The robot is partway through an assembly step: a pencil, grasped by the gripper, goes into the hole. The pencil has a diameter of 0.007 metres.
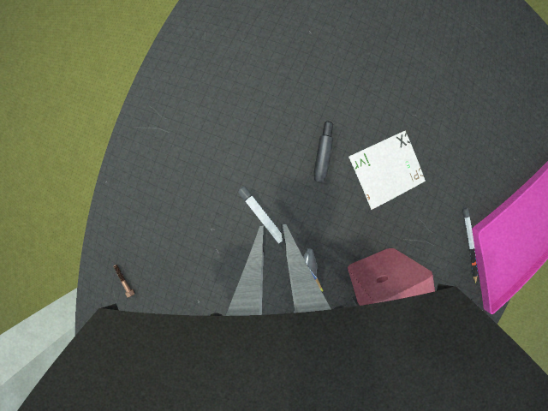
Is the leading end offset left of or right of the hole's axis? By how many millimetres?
left, 45.5 mm
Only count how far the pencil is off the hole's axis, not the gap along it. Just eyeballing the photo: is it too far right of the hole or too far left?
It's too far left.
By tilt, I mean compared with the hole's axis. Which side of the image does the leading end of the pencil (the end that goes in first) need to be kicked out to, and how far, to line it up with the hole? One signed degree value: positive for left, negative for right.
19°
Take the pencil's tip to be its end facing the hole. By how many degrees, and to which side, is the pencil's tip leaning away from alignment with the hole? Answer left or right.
19 degrees, right
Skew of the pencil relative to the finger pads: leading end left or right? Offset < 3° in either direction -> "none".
right
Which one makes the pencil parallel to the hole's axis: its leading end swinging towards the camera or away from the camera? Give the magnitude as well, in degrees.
away, 5°
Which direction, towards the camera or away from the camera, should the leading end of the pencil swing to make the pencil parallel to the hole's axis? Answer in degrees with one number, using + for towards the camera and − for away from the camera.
-5
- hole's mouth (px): [381, 278]
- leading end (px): [322, 291]
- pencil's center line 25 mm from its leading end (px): [302, 265]
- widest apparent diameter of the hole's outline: 12 px
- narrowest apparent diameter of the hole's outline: 6 px
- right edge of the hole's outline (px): [387, 276]
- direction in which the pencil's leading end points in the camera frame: [0.62, 0.78, -0.06]
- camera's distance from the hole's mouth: 20.7 cm
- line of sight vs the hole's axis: 62°
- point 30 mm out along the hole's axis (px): [372, 243]
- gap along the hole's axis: 8.8 mm
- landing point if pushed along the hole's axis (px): [326, 300]
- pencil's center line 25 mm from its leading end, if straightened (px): [312, 261]
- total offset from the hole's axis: 45.9 mm
